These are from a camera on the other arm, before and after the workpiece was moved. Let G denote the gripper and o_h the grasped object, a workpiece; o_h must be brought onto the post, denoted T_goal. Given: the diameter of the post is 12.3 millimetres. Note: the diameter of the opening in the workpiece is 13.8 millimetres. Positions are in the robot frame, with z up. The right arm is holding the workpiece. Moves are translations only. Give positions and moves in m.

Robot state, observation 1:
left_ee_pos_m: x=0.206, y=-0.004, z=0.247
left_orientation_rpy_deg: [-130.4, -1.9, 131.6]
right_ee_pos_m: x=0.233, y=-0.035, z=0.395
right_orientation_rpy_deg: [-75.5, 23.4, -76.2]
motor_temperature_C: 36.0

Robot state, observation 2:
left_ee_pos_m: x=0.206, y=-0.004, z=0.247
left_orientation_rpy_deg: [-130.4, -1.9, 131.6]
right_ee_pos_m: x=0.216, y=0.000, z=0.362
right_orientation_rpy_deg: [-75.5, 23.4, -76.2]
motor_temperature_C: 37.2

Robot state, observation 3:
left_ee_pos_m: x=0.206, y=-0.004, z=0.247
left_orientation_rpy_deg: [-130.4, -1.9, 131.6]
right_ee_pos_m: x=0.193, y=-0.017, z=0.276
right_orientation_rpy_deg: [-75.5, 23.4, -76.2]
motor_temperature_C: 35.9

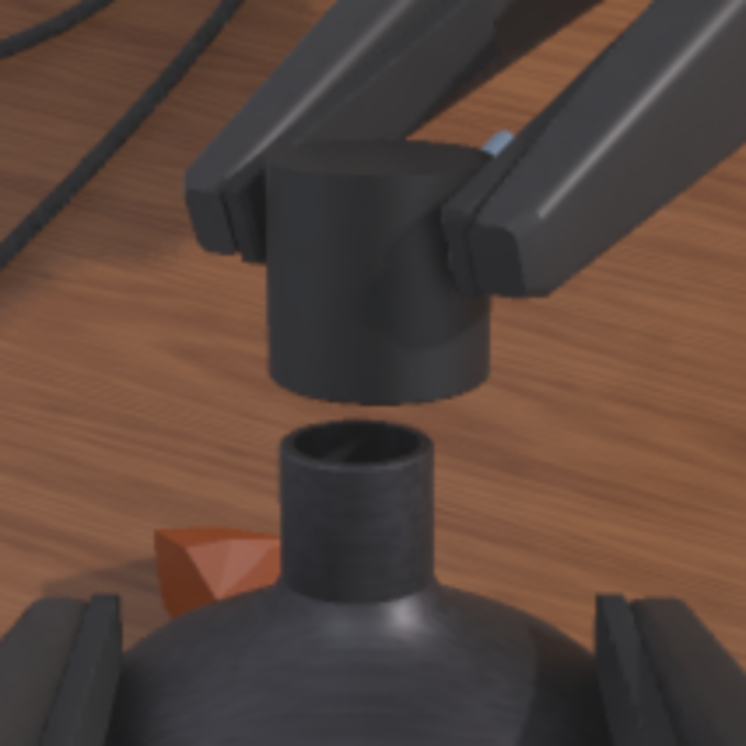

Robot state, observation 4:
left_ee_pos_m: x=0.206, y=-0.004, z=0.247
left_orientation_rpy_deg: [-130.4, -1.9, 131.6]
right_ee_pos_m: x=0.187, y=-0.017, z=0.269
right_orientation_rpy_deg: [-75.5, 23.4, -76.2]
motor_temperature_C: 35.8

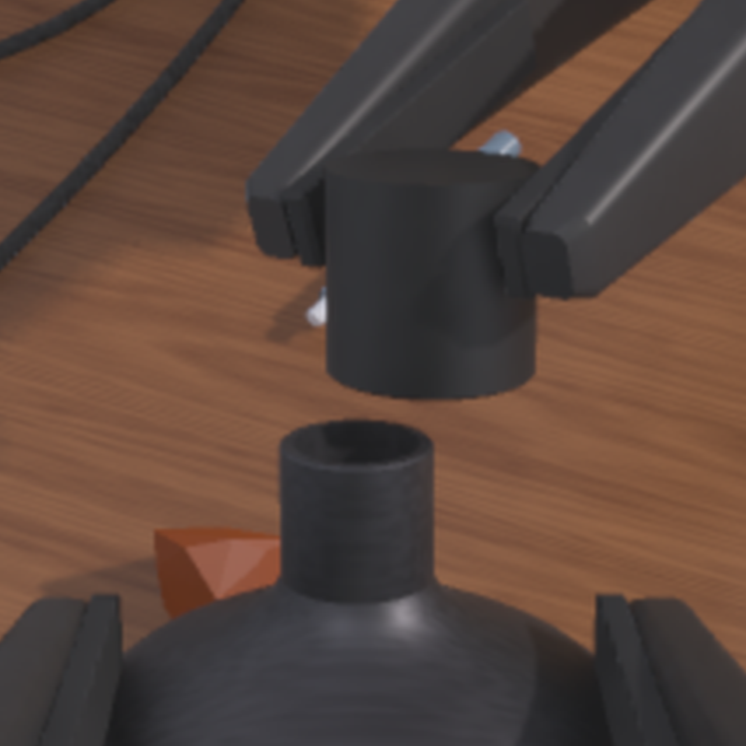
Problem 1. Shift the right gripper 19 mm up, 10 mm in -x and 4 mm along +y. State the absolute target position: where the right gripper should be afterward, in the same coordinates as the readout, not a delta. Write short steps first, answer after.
Now at x=0.187, y=-0.017, z=0.269
Move by x=-0.010, y=0.004, z=0.019
x: 0.187 - 0.010 = 0.177
y: -0.017 + 0.004 = -0.013
z: 0.269 + 0.019 = 0.288
Answer: x=0.177, y=-0.013, z=0.288
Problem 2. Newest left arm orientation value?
[-130.4, -1.9, 131.6]
